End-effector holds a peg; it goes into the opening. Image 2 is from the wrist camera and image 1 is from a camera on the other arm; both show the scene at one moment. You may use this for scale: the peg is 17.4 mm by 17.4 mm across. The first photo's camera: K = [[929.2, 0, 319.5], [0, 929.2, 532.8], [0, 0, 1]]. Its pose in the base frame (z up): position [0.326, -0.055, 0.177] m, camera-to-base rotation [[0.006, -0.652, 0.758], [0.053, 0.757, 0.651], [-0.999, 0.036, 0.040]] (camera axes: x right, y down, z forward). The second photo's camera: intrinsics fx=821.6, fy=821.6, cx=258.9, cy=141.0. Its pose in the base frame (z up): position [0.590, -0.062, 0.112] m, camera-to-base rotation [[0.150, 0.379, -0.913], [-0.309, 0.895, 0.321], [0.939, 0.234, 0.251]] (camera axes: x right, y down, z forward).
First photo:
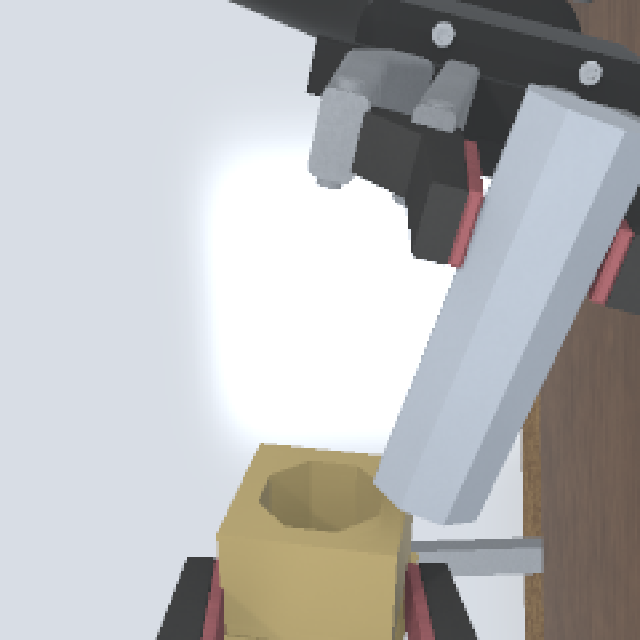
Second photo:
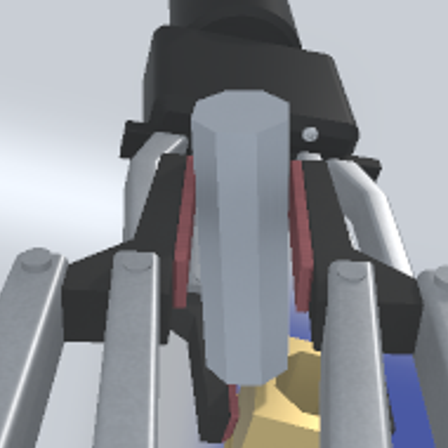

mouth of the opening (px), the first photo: (322, 494)
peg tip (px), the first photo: (427, 491)
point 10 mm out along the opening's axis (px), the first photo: (322, 442)
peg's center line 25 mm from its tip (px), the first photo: (487, 353)
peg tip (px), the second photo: (248, 355)
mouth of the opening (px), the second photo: (319, 384)
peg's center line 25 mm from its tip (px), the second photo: (245, 262)
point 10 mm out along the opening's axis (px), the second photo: (333, 349)
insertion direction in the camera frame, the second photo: [-0.27, 0.87, 0.40]
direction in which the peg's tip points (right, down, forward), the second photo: [0.02, 0.88, 0.47]
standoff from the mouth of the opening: 0.28 cm
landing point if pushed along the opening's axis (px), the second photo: (244, 365)
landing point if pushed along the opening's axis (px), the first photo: (425, 505)
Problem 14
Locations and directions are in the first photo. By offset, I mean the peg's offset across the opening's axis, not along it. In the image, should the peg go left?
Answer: Yes
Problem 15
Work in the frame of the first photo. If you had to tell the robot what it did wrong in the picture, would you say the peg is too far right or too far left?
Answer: I'd say it's too far right.
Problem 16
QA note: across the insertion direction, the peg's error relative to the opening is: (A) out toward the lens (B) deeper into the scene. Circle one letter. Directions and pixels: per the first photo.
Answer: A
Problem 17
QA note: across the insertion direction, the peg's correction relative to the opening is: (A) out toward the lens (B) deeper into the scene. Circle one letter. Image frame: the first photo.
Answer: B
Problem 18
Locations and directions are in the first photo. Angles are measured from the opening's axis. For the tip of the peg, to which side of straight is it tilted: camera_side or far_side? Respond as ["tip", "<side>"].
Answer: ["tip", "camera_side"]
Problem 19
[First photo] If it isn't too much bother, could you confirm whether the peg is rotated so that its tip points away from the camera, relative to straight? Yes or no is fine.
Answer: No
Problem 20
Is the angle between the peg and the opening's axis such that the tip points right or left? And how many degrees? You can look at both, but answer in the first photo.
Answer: 17° left
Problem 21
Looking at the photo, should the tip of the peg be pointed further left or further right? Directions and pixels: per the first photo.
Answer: It should be pointed further right.
